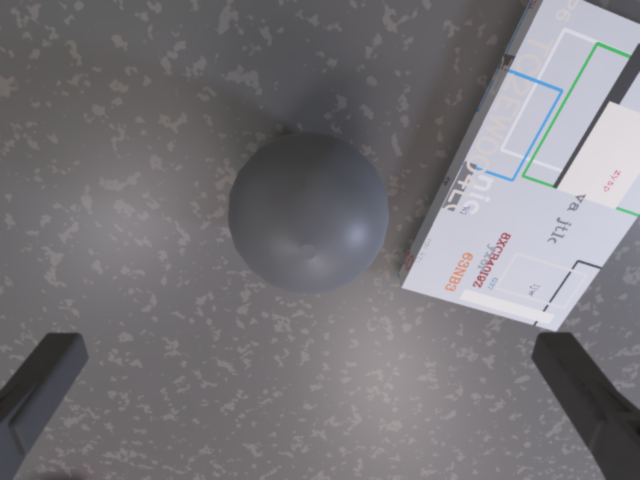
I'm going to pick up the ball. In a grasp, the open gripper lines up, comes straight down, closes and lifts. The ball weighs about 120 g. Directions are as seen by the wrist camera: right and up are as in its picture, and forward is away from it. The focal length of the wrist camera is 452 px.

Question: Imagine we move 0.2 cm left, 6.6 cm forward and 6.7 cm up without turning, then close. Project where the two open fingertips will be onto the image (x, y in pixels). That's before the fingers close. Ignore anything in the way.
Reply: (170, 129) and (445, 130)

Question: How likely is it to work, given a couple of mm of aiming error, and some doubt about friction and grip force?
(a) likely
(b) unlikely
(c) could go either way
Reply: b
